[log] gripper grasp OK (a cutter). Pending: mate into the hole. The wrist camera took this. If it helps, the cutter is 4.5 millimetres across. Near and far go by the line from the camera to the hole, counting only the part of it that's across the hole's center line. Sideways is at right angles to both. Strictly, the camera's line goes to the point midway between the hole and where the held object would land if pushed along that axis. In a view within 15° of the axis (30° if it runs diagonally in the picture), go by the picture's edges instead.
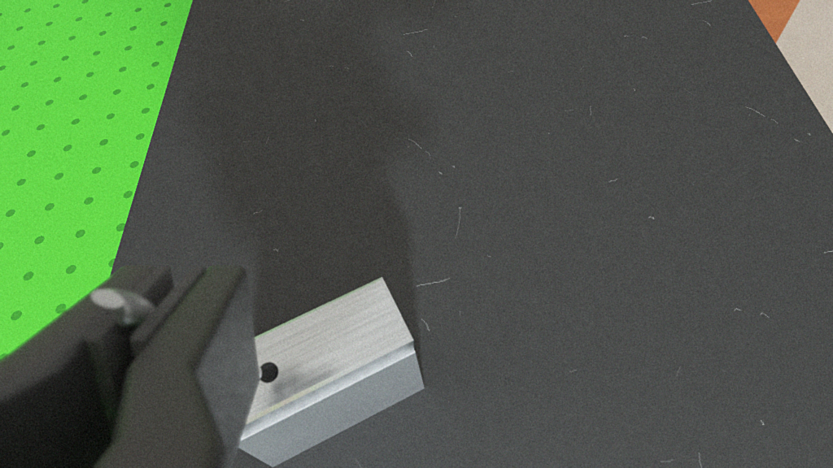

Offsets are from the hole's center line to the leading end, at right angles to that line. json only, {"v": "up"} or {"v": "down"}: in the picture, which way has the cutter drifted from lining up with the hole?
{"v": "down"}
